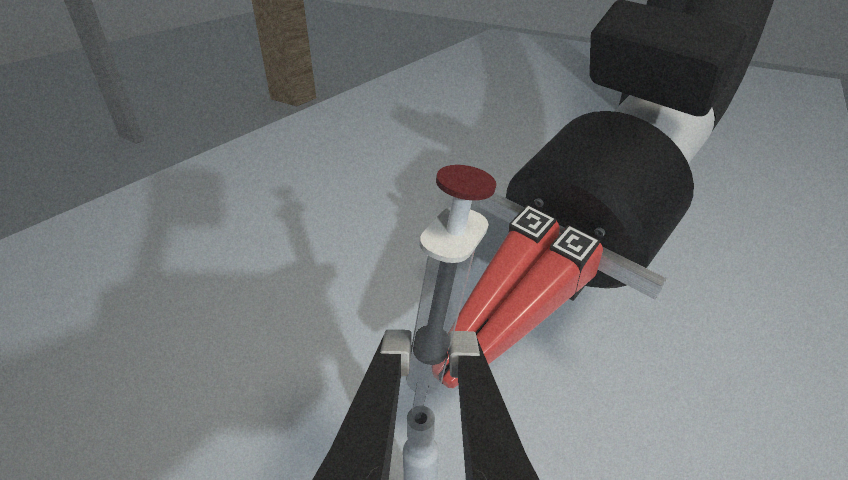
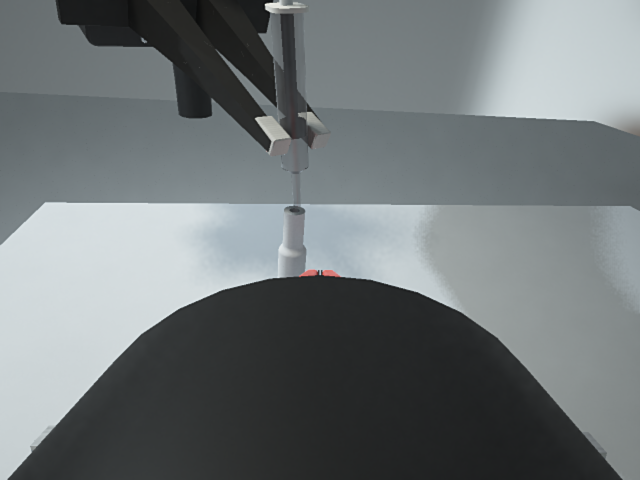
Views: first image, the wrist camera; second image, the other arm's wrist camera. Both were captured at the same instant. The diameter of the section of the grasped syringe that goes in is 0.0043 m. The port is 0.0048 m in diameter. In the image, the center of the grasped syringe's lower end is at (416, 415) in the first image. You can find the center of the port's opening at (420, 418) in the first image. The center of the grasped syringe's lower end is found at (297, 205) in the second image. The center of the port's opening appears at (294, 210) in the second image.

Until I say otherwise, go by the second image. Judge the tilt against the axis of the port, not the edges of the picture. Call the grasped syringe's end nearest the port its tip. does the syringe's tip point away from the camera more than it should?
yes
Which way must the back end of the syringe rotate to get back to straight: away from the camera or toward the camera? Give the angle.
Away from the camera, 5°
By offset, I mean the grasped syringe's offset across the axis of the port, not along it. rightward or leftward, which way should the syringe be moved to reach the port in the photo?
leftward
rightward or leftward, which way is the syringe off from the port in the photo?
rightward
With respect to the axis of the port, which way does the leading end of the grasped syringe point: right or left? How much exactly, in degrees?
5 degrees right
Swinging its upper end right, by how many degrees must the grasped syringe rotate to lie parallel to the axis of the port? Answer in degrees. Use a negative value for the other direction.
5
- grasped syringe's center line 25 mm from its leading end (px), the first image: (425, 370)
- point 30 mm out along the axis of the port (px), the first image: (421, 364)
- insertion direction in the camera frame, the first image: [-0.01, 0.80, 0.59]
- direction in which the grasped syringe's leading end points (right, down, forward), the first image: [-0.13, 0.80, 0.59]
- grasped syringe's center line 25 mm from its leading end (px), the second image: (294, 156)
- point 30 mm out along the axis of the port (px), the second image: (297, 148)
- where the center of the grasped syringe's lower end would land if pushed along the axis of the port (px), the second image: (297, 209)
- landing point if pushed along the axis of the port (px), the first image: (416, 418)
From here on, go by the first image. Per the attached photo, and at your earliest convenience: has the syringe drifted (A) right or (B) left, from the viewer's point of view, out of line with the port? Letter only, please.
B
